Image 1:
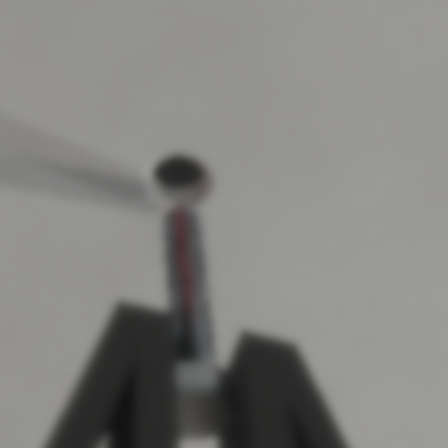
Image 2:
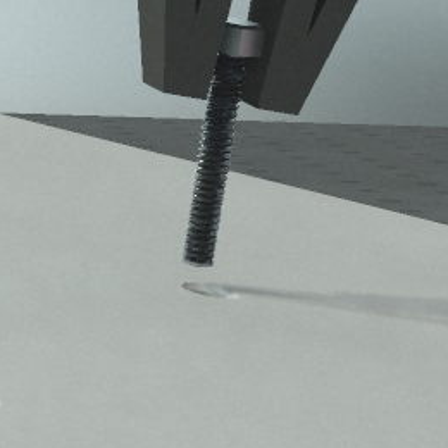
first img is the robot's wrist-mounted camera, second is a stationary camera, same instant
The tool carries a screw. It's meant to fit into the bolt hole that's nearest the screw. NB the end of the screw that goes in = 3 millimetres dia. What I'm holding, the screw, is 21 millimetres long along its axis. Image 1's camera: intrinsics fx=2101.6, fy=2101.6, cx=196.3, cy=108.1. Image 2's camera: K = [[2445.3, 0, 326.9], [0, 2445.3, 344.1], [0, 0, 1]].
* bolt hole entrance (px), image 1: (177, 182)
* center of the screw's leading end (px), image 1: (182, 220)
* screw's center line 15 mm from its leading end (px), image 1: (193, 353)
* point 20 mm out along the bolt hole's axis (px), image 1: (179, 357)
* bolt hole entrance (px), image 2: (210, 290)
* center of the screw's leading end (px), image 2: (197, 263)
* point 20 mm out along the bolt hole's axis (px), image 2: (256, 63)
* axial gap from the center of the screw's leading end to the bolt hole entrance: 1.9 mm
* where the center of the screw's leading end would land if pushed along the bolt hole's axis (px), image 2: (192, 284)
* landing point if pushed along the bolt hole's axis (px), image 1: (181, 205)
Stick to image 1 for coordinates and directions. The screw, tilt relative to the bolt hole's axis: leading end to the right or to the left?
left
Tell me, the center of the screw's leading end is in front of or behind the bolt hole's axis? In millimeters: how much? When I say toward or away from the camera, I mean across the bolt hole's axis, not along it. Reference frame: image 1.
2.1 mm behind
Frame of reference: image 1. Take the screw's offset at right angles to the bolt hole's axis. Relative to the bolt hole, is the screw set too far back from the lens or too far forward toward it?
Too far back from the lens, 2.1 mm.
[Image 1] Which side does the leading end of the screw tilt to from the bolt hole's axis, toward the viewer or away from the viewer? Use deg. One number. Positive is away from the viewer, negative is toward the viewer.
-1
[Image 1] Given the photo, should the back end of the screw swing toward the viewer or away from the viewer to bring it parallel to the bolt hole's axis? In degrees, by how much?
1° toward
